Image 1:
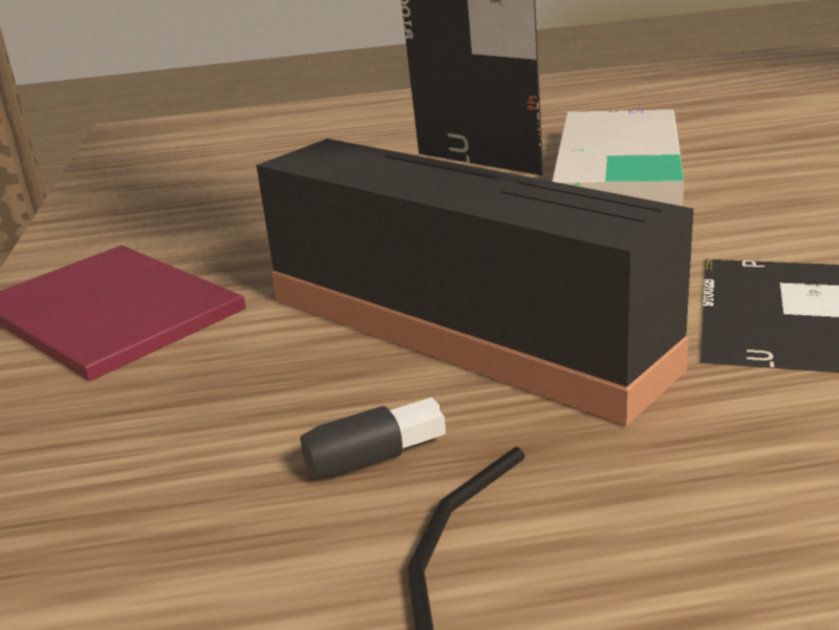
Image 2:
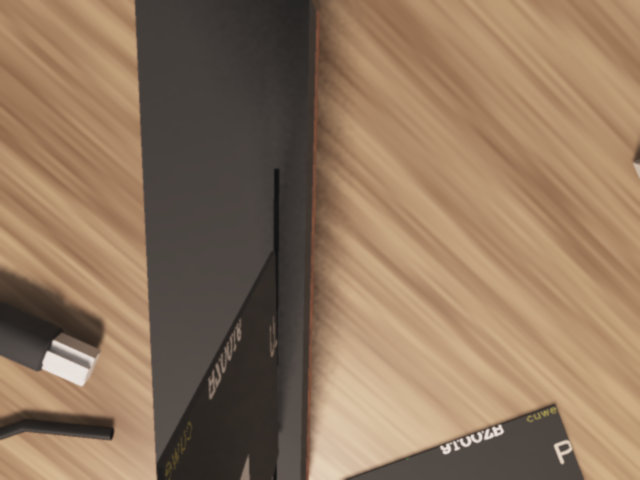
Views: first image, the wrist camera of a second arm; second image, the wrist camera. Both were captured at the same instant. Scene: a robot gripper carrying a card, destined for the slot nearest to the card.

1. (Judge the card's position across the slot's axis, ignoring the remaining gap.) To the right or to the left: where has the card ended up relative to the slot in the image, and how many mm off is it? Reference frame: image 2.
To the right, 4.5 mm
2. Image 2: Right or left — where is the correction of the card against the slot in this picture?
Left
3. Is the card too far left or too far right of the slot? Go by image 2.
right
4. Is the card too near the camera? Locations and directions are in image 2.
No
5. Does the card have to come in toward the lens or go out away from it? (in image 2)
in
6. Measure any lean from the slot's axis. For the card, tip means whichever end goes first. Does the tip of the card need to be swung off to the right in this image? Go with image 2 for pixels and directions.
No.
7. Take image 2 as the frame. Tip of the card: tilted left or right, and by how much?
Right by 3°
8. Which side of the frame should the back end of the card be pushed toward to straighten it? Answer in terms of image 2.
Right
